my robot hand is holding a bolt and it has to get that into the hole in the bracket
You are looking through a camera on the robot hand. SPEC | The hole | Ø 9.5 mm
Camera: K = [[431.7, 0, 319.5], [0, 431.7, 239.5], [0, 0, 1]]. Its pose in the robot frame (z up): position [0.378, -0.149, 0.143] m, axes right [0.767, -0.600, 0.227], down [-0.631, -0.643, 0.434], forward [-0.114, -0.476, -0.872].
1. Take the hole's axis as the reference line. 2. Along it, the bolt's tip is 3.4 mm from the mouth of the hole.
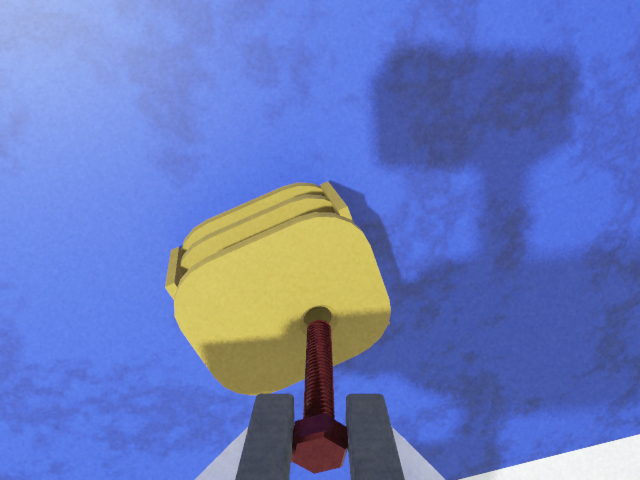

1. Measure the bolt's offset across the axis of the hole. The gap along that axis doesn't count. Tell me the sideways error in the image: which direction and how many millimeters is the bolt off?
Left, 0.8 mm

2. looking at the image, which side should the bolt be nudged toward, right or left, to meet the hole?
right

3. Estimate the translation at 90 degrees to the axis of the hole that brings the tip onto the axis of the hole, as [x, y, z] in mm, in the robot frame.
[0.8, -0.2, 0.0]

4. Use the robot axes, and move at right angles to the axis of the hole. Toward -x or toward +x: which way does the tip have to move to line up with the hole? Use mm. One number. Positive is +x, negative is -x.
0.8

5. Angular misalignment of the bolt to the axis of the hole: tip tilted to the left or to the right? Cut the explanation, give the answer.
right

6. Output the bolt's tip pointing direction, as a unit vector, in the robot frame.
[0.18, -0.14, -0.97]
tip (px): (319,329)
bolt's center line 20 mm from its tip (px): (319,374)
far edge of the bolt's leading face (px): (322,338)
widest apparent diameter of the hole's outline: 29 px
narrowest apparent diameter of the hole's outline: 23 px
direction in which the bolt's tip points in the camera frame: [0.00, -0.45, 0.89]
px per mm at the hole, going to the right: 3.1
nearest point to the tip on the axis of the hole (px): (321,327)
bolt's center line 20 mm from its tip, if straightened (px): (335,373)
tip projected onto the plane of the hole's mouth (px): (316,322)
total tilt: 13 deg
